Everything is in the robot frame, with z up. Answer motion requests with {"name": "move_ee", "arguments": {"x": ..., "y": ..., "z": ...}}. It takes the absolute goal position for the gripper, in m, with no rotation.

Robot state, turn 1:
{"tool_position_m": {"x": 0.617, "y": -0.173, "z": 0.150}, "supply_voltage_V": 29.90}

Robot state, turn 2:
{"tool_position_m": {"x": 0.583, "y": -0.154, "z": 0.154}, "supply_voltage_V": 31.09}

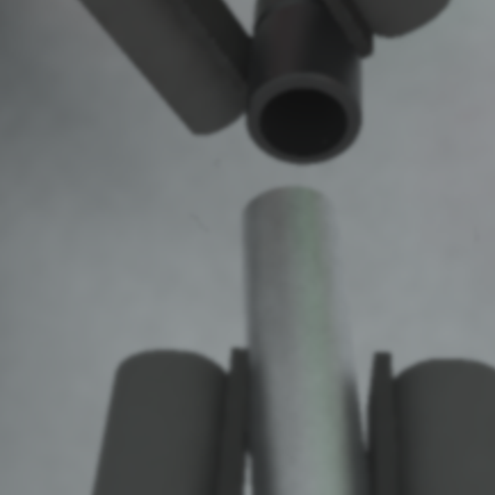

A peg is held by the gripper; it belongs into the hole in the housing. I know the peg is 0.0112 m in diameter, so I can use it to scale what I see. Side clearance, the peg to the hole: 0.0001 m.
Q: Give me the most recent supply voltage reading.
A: 31.09 V

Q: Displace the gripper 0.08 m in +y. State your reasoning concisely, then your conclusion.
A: Now at {"x": 0.583, "y": -0.154, "z": 0.154}
Move by {"x": 0.000, "y": 0.080, "z": 0.000}
x: 0.583 + 0.000 = 0.583
y: -0.154 + 0.080 = -0.074
z: 0.154 + 0.000 = 0.154
=> {"name": "move_ee", "arguments": {"x": 0.583, "y": -0.074, "z": 0.154}}
